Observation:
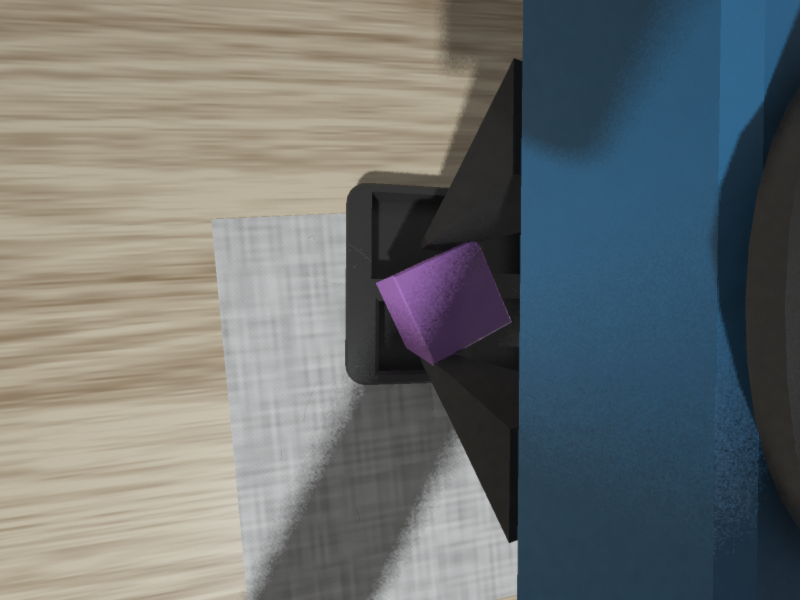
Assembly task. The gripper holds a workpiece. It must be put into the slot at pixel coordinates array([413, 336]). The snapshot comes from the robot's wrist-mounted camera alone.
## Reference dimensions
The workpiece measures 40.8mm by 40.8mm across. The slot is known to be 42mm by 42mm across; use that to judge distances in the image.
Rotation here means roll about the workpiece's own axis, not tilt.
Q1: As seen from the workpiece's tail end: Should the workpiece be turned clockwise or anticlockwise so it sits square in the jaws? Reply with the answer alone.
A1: clockwise
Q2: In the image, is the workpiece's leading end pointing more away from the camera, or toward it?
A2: away
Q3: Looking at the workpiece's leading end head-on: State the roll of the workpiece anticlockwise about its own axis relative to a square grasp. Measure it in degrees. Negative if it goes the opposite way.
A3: -26
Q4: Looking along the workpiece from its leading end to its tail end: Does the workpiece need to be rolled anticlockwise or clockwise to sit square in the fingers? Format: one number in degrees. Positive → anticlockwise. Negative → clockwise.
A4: 26
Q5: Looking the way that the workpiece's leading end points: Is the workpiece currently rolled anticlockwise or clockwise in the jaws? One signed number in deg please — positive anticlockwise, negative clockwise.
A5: 26
